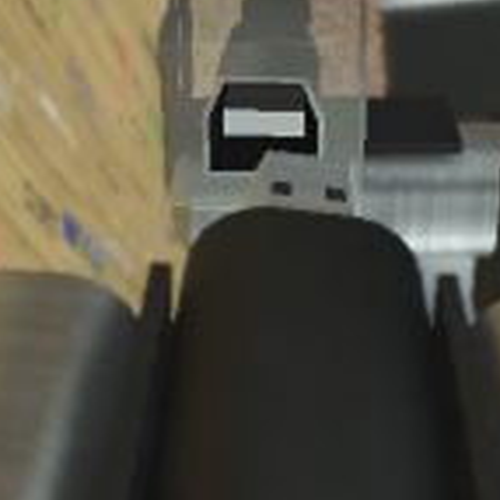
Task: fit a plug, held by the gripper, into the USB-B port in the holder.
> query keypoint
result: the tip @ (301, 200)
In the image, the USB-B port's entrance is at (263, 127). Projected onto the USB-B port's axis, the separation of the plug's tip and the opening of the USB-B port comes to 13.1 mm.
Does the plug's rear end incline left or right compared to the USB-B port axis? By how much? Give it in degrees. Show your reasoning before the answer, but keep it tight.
Tip at (301, 200)
20 mm back along its center line: (300, 367)
If it were straight, that would be at (292, 384)
The difference has a component of 6.4 px right
At about 17.95 px/mm, that's 6.4 / 17.95 = 0.4 mm
Its rear end leans asin(0.4 / 20) = 1° that way, so its tip points left
Answer: 1° right
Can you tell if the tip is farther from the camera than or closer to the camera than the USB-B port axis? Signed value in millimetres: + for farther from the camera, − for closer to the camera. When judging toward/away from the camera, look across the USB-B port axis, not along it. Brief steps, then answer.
Tip at (301, 200), USB-B port at (263, 127)
Gap along the axis ≈ 13.1 mm
Pushed straight in, it lands at (305, 115)
Its miss has a component of 16.2 px closer to the camera
Scale that way ≈ 11.15 px/mm
Offset = 16.2 / 11.15 = 1.5 mm
Answer: -1.5
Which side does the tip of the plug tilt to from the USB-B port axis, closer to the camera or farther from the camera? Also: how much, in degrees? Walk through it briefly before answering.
Tip at (301, 200)
20 mm back along its center line: (300, 367)
If it were straight, that would be at (292, 384)
The difference has a component of 17.7 px closer to the camera
At about 14.22 px/mm, that's 17.7 / 14.22 = 1.2 mm
Its rear end leans asin(1.2 / 20) = 3° that way, so its tip points farther from the camera
Answer: 3° farther
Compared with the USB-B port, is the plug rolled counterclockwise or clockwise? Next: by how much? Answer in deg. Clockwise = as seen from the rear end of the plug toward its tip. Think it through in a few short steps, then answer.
Across its tip, its midline runs from (244, 193) to (358, 206)
Matched to the USB-B port, that would run from (244, 199) to (358, 200)
So it's rolled about 7° clockwise
Answer: 7° clockwise
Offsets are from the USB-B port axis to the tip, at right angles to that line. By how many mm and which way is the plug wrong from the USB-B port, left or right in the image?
3.3 mm right
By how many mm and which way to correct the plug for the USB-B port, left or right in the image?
3.3 mm left
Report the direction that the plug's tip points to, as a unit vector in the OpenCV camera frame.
[-0.01, -0.42, 0.91]
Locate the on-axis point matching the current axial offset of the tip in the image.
(253, 214)
